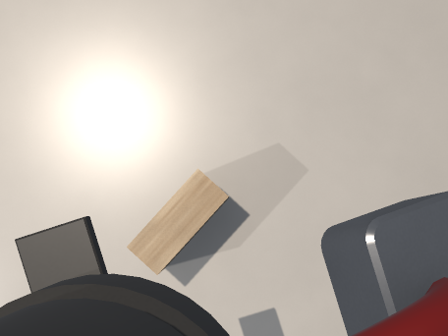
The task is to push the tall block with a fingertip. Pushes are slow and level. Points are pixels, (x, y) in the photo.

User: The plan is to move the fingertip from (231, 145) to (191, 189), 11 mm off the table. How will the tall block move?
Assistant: It slides, and turns counterclockwise by about 10° (seen from above).
